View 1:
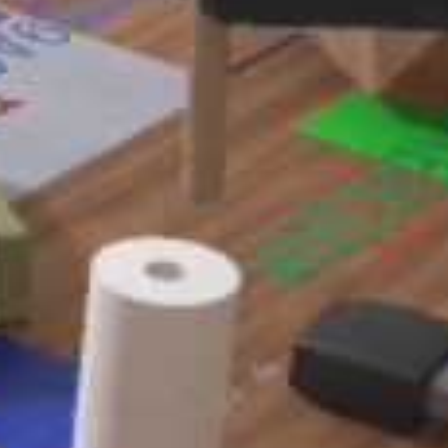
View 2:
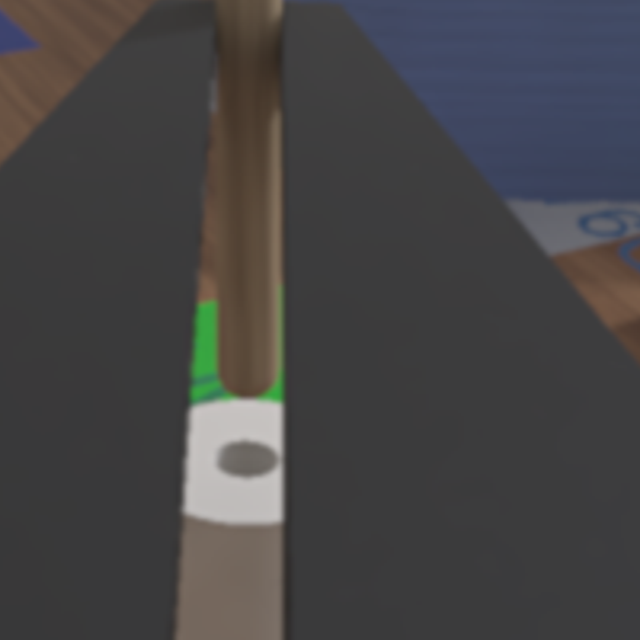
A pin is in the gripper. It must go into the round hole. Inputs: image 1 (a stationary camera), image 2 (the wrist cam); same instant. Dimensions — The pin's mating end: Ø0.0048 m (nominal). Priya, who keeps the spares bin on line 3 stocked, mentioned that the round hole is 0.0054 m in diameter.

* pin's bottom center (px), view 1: (203, 202)
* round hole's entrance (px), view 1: (165, 270)
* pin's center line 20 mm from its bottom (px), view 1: (208, 51)
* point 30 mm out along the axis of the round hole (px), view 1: (192, 38)
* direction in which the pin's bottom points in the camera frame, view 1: [0.00, 0.84, 0.55]
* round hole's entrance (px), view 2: (246, 458)
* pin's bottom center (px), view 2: (247, 396)
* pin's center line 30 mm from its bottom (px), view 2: (248, 19)
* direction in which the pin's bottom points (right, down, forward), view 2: [-0.01, 0.95, 0.31]
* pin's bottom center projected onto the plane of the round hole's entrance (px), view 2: (245, 488)
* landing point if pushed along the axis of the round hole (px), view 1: (195, 266)
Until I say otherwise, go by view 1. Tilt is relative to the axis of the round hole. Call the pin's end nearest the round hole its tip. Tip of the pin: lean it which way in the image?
Left
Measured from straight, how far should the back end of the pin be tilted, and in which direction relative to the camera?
4°, away from the camera
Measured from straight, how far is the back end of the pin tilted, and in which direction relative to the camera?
4°, toward the camera
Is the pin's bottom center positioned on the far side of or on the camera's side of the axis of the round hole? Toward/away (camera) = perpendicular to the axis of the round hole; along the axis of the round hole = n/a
far side
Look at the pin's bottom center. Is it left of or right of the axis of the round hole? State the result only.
right
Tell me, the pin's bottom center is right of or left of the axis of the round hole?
right
